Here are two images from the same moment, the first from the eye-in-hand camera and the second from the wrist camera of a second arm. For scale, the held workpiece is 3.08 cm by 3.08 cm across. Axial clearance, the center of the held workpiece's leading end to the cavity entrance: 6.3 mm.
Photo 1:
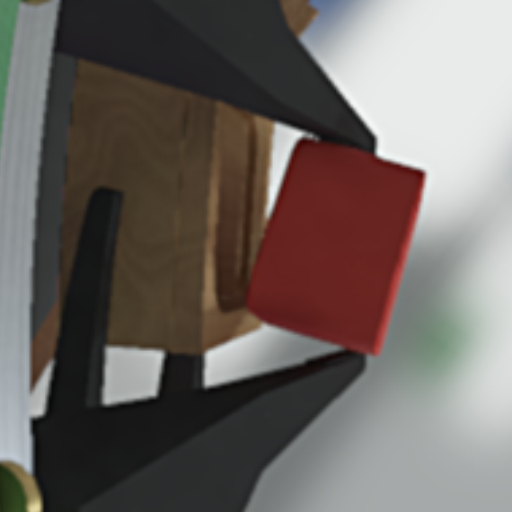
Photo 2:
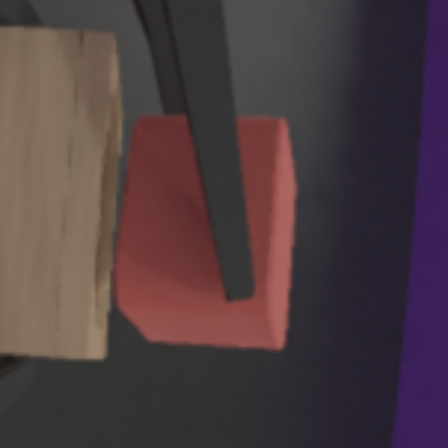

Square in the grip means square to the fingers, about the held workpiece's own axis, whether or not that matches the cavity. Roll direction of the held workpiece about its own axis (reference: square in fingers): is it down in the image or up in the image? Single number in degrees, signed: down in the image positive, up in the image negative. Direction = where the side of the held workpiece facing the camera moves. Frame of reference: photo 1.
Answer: -11
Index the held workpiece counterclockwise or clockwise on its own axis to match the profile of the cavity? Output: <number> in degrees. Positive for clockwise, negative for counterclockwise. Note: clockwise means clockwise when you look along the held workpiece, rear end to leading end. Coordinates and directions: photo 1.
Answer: -11
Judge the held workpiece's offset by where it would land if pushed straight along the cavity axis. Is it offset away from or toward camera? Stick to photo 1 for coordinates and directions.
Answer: Away
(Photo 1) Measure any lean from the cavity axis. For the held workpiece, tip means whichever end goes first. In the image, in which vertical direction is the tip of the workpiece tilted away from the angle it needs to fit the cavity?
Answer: Up
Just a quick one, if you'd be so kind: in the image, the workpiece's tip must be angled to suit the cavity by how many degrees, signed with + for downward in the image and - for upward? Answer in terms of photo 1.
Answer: +12°
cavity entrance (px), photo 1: [243, 203]
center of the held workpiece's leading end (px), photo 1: [279, 234]
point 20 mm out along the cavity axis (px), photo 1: [357, 209]
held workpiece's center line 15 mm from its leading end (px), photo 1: [360, 257]
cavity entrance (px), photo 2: [107, 216]
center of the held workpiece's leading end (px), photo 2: [143, 232]
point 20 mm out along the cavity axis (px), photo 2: [227, 224]
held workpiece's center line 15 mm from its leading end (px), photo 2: [236, 236]
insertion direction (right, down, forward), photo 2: [-1.00, -0.07, -0.06]
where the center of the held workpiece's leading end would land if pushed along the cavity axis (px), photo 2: [104, 229]
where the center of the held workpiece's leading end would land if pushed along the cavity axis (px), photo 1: [245, 232]
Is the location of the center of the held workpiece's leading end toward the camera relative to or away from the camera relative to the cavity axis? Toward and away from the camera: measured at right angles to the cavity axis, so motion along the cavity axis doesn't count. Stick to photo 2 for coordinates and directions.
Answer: toward
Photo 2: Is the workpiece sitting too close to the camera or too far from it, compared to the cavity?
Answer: Too close
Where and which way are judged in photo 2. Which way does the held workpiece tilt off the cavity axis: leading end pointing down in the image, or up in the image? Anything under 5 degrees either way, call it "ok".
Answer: ok
